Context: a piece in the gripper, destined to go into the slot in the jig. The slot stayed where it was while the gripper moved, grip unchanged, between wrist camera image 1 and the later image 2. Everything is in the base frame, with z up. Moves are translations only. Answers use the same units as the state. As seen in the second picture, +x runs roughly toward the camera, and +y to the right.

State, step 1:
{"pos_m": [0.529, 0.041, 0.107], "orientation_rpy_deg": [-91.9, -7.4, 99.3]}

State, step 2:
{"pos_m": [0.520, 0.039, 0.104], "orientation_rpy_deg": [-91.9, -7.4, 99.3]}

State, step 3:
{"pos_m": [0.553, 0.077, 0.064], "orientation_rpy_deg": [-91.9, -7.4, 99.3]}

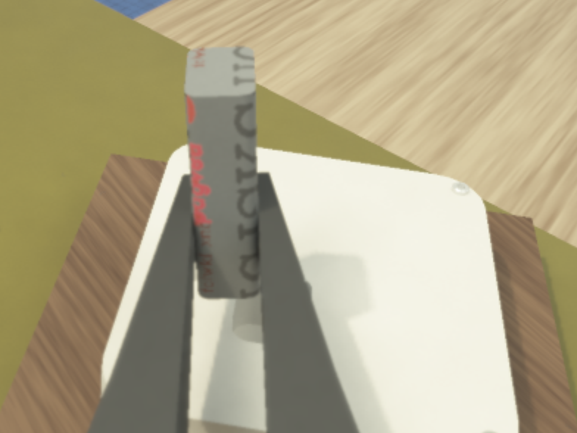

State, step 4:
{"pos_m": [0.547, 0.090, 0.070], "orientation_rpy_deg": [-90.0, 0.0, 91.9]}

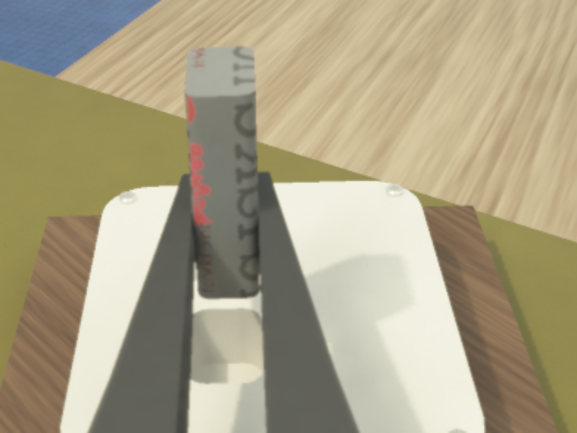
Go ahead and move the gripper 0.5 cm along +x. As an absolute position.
[0.552, 0.090, 0.070]
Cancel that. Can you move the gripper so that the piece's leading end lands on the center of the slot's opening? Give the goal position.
[0.547, 0.089, 0.051]
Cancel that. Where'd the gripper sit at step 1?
[0.529, 0.041, 0.107]
